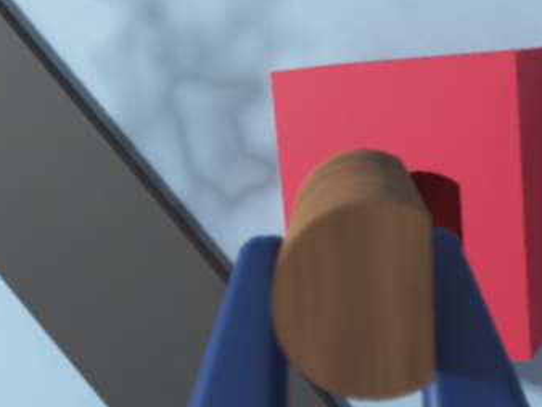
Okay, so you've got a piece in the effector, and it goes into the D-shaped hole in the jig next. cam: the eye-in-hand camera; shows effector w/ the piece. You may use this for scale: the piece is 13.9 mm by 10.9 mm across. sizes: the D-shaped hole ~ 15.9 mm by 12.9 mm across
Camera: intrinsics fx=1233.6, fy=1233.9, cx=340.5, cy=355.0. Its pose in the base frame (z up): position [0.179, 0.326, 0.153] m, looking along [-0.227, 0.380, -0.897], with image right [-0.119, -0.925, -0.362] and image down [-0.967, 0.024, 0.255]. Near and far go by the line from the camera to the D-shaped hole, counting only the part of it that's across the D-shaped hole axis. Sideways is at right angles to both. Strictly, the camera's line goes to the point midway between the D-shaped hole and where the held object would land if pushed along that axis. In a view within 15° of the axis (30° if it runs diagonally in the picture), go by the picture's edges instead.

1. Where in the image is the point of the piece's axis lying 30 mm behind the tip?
[370, 277]
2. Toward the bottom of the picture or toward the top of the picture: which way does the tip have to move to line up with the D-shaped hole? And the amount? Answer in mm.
down, 4.7 mm
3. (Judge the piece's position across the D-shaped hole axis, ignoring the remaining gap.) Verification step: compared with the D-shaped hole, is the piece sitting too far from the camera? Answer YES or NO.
NO
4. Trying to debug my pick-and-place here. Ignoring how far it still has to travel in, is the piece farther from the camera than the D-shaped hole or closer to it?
Closer
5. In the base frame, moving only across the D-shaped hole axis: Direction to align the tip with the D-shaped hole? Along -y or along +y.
+y
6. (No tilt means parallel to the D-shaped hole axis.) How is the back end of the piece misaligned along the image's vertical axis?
Tilted down
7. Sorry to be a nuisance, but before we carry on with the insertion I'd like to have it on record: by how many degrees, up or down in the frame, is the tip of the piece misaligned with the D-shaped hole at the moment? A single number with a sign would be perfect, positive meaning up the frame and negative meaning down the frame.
+9°
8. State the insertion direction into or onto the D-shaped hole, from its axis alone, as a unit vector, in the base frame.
[0.00, 0.00, -1.00]
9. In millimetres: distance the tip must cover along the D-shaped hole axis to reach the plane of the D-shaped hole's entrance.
19.9 mm
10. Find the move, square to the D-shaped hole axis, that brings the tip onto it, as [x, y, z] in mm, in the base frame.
[-5.5, 1.0, 0.0]
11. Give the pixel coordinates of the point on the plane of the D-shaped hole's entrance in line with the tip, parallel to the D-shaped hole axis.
[424, 192]
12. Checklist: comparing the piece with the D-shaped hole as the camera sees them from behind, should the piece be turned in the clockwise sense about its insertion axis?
No
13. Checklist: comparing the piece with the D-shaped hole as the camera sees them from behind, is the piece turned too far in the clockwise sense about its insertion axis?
Yes
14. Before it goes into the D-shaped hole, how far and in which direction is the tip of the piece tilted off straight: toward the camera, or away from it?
19° away from the camera
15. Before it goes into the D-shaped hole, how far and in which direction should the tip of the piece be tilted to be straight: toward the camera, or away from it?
19° toward the camera
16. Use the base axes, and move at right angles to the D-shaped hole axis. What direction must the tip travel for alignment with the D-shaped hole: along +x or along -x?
-x
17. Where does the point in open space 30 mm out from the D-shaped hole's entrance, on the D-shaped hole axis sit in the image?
[322, 296]
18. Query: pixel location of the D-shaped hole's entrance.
[421, 240]
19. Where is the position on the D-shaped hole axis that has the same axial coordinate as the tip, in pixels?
[360, 274]
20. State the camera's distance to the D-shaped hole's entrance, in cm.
14.2 cm
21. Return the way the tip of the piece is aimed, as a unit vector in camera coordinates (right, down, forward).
[0.00, -0.25, 0.97]
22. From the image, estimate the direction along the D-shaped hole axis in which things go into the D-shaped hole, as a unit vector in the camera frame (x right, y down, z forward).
[0.36, -0.25, 0.90]
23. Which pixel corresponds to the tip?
[363, 219]
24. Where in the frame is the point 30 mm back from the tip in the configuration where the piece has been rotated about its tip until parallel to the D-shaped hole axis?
[227, 280]
